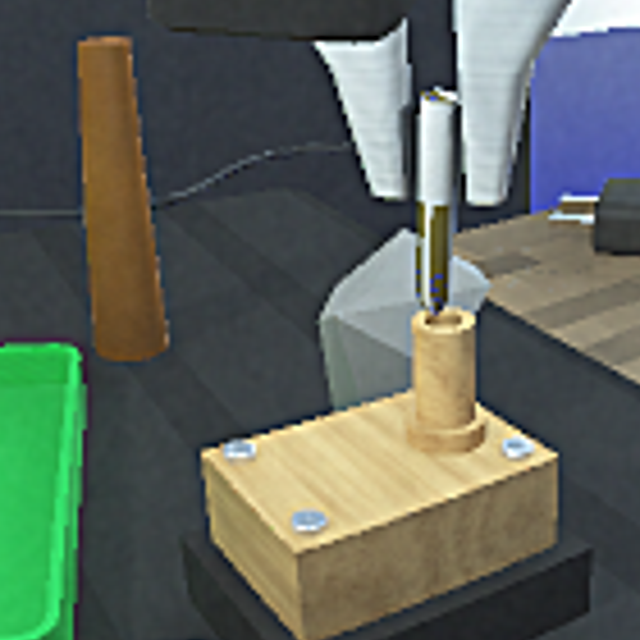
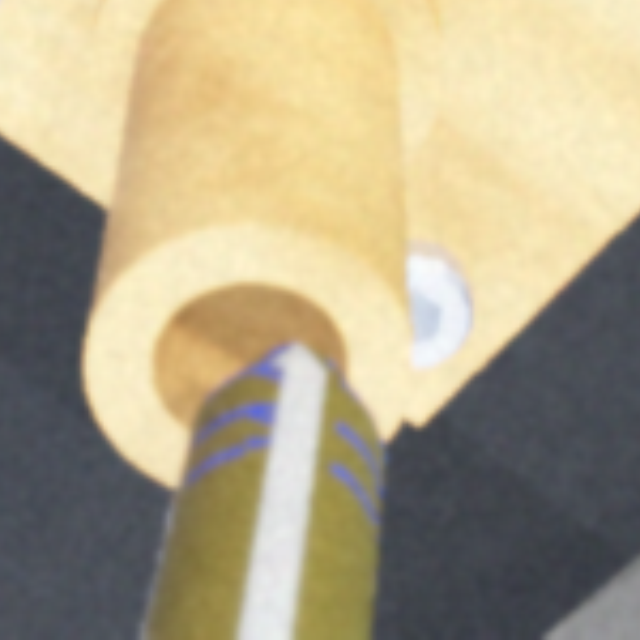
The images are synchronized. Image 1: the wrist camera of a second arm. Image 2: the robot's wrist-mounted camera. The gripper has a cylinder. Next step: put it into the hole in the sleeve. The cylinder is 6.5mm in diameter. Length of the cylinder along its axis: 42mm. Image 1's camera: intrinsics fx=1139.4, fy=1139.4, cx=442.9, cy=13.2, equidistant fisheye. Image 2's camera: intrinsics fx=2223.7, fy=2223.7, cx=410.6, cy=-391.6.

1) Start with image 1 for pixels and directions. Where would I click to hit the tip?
(433, 309)

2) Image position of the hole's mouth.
(443, 320)

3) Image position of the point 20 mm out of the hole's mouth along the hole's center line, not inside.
(441, 218)

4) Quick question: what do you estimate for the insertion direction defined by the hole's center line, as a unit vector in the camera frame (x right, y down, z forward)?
[0.02, 0.99, 0.15]

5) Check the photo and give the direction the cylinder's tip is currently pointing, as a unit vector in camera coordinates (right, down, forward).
[-0.02, 0.96, 0.28]

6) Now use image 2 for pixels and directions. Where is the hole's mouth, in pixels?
(250, 366)

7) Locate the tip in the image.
(296, 389)

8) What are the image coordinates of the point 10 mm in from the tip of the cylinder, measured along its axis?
(267, 573)

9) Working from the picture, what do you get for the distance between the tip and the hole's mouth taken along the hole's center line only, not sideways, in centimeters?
0.22 cm

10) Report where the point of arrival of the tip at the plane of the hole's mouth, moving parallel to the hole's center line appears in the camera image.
(297, 348)

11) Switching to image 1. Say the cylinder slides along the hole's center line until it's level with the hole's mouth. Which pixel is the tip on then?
(433, 320)

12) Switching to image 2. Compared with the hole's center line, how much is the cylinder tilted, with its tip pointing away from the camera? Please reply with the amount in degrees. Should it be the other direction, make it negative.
6.1

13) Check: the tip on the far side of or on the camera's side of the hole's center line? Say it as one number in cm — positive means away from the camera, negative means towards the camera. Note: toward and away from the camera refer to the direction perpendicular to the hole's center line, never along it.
-0.08

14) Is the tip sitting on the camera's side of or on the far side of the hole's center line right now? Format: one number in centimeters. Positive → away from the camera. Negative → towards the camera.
-0.08

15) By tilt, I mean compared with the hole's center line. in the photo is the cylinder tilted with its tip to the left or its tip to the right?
right
